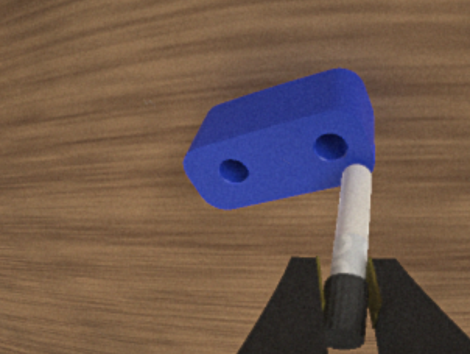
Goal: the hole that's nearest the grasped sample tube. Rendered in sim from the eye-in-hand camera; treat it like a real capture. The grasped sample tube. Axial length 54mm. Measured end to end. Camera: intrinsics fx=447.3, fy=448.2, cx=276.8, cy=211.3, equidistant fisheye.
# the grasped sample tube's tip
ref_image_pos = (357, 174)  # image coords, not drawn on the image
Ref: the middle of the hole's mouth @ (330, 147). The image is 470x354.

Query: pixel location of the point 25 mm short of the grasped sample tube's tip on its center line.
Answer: (351, 239)
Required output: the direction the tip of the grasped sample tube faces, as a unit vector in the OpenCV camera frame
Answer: [0.18, -0.73, 0.65]
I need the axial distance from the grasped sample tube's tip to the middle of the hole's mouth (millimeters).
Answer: 2.1
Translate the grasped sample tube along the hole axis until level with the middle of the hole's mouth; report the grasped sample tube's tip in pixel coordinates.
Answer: (357, 170)
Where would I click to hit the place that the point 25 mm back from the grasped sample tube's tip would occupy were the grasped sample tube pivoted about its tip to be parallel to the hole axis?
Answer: (354, 235)
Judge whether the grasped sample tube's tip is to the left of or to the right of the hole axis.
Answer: Right
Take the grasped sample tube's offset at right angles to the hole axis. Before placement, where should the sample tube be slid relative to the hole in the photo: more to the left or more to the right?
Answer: It should be slid more to the left.
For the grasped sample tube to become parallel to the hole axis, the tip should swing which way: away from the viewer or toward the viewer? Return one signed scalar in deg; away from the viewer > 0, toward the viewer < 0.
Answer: 4
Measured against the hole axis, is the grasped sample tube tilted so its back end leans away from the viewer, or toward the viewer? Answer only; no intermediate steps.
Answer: Away
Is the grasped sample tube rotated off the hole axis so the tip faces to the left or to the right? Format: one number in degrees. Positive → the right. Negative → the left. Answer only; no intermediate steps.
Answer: 1
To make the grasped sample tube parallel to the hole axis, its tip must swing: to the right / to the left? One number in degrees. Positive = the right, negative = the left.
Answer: -1
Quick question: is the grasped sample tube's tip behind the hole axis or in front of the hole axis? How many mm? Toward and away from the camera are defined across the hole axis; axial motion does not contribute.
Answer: 7.5 mm behind
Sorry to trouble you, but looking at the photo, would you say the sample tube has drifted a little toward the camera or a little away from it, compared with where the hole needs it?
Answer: away
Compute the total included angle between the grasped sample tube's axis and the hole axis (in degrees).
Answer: 4
